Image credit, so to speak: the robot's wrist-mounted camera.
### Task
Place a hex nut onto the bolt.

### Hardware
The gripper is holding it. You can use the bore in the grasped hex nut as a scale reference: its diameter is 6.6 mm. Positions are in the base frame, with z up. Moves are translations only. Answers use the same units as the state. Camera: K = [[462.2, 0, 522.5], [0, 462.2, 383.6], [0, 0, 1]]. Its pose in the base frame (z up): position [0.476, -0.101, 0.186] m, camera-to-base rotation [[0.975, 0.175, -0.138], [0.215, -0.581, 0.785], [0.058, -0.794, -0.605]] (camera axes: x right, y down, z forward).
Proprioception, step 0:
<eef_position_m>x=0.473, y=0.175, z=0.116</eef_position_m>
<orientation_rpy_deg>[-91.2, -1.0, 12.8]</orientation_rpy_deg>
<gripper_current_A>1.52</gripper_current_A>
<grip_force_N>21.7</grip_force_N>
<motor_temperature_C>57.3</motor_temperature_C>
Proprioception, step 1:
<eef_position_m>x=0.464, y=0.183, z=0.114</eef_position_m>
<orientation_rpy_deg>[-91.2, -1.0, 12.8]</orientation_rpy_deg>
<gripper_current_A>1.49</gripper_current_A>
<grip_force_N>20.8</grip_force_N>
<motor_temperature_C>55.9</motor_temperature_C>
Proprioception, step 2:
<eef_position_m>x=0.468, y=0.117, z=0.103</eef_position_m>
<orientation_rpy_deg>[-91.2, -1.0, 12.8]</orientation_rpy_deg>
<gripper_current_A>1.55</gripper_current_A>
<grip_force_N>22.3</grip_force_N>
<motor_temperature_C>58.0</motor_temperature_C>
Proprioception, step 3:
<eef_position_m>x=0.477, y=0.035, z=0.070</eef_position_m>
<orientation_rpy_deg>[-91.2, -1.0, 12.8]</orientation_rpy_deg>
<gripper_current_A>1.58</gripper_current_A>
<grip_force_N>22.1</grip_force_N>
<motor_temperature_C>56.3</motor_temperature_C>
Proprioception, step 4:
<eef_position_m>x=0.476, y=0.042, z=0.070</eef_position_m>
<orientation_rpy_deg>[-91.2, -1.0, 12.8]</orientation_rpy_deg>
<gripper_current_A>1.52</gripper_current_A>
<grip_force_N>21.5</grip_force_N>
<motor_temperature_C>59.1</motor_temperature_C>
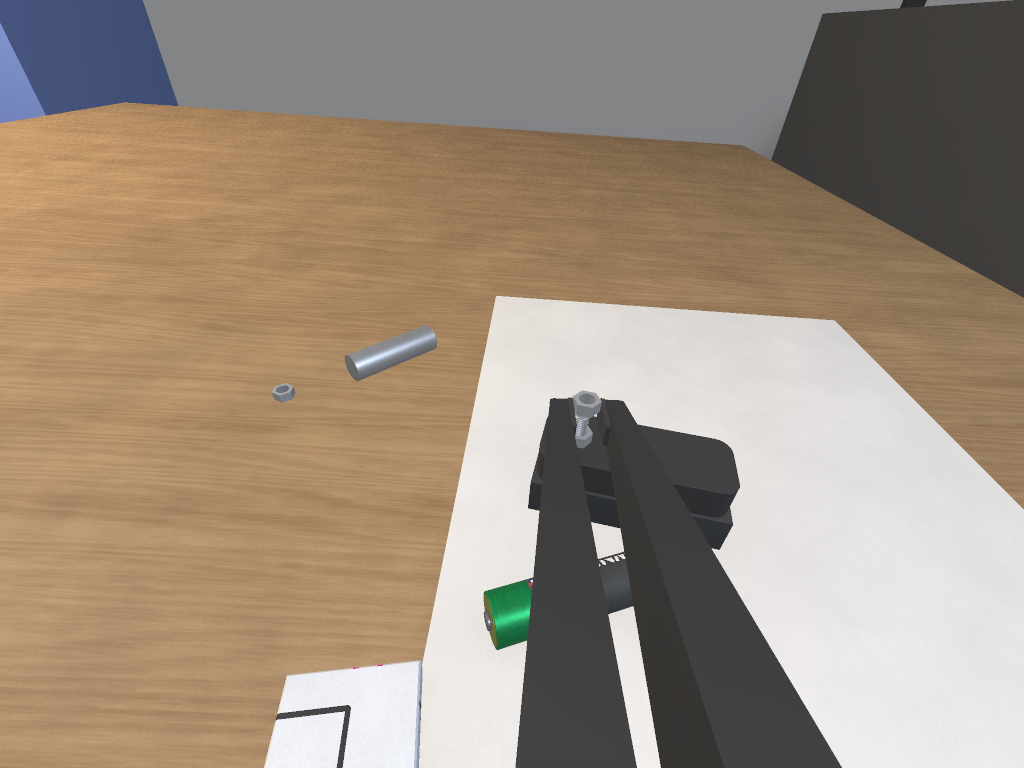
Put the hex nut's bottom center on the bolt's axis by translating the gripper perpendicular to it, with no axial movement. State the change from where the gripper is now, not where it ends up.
x=-0.001, y=0.003, z=0.000

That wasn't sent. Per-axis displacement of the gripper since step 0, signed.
x=0.003, y=-0.133, z=-0.046
